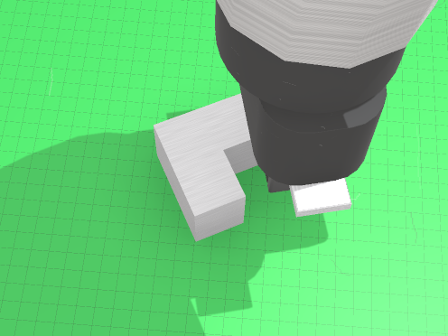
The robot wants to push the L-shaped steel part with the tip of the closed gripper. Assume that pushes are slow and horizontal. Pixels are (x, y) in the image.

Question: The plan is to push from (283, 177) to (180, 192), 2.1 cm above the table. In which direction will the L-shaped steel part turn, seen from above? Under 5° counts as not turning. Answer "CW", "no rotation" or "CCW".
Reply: CW
